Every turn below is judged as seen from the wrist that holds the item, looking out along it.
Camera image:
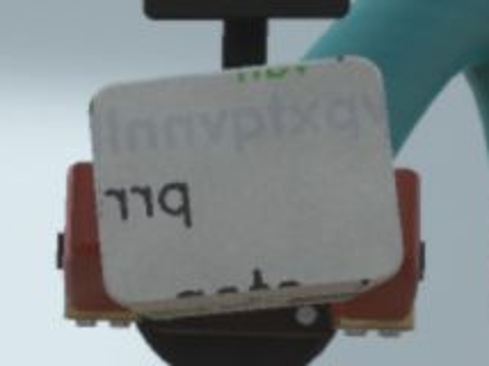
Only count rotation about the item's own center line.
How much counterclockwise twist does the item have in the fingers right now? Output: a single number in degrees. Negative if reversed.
-7
